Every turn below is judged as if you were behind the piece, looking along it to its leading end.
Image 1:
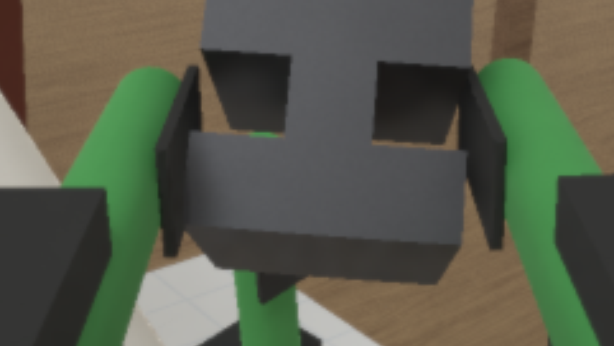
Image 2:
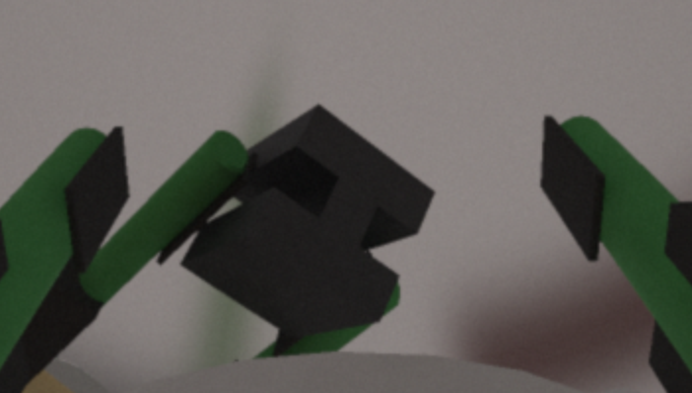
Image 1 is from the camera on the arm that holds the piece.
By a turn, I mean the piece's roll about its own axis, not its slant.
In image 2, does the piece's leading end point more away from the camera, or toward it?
Toward
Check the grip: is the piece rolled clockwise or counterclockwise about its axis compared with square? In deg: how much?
Clockwise, 6°
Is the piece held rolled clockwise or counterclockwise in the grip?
Clockwise
